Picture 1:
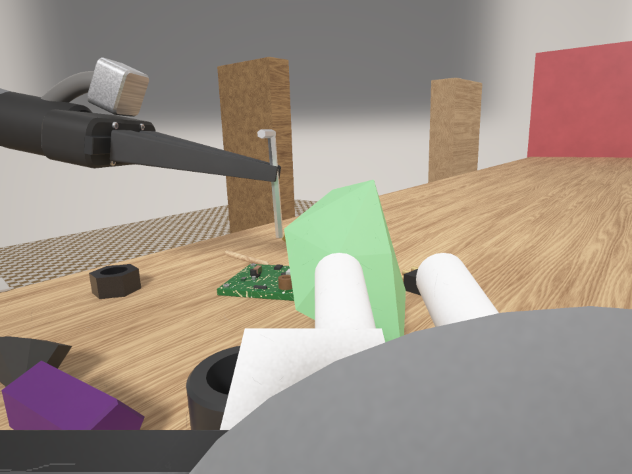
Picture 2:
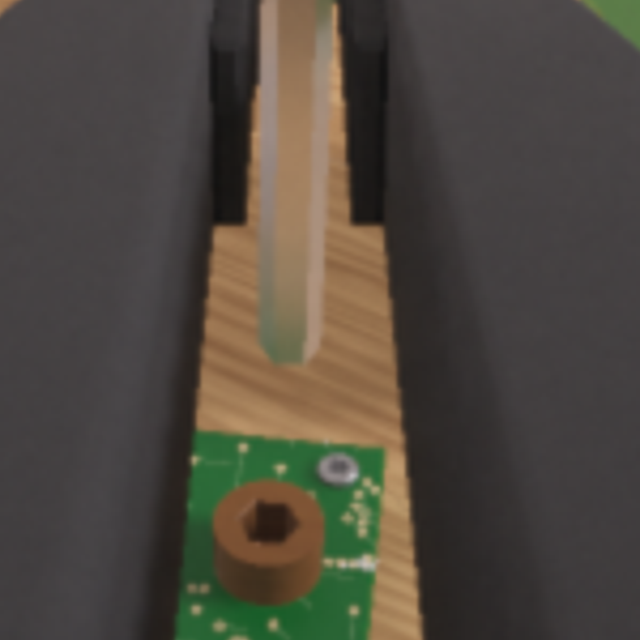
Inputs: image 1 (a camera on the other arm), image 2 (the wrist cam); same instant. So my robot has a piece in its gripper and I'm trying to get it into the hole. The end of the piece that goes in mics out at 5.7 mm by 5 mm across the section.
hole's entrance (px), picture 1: [286, 277]
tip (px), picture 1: [279, 237]
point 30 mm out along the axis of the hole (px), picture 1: [284, 238]
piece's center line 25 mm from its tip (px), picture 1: [276, 203]
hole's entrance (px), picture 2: [268, 522]
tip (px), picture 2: [289, 347]
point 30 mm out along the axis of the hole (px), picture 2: [271, 332]
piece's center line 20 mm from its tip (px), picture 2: [293, 189]
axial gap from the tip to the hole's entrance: 31.0 mm
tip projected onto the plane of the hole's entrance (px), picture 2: [284, 543]
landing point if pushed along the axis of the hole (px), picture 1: [281, 277]
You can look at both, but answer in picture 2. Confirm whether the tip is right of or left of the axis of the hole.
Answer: right
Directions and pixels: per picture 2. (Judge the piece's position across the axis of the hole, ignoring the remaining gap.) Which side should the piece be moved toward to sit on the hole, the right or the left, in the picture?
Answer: left
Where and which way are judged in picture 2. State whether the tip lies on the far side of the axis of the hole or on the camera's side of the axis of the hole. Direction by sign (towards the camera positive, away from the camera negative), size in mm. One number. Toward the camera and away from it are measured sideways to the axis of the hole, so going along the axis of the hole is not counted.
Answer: 3.0
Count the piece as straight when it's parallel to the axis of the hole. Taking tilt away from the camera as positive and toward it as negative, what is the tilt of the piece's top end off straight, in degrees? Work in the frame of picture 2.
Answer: -2°
